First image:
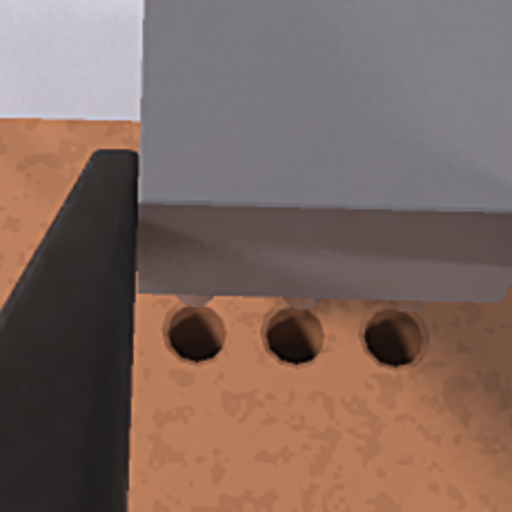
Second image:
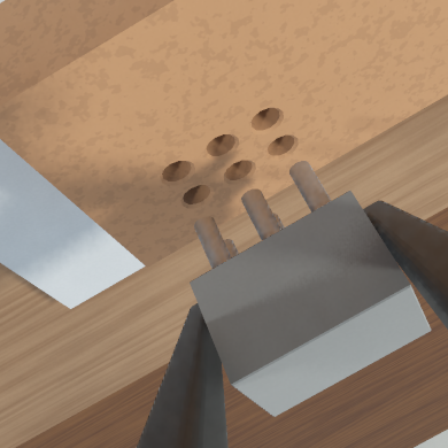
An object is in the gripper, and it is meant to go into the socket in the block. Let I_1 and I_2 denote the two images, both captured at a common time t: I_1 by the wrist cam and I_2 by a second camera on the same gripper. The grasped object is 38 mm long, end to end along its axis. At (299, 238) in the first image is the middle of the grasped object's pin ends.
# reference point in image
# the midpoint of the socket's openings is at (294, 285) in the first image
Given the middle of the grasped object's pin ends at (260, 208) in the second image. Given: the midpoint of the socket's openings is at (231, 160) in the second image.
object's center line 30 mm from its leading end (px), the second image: (319, 321)
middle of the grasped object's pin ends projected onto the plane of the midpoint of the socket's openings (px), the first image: (286, 289)
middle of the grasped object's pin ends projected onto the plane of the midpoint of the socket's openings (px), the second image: (233, 157)
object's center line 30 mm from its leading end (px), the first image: (329, 120)
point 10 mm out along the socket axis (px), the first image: (302, 255)
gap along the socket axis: 16.1 mm
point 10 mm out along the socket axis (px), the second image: (247, 191)
